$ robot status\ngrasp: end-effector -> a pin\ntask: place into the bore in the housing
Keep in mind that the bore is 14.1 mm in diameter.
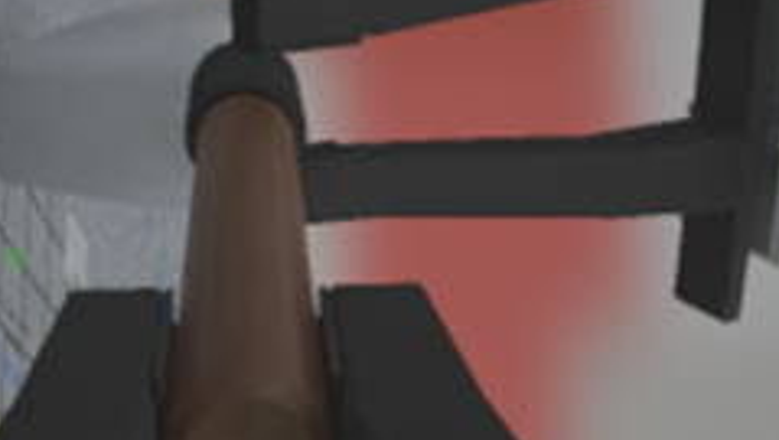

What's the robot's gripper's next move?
It's lined up and straight, so slide it straight in.
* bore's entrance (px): (246, 135)
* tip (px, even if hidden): (245, 137)
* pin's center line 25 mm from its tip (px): (246, 191)
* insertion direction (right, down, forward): [-0.01, -0.44, 0.90]
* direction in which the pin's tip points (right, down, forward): [0.00, -0.44, 0.90]
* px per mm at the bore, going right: 6.8
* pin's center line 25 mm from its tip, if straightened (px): (247, 191)
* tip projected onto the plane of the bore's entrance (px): (245, 134)
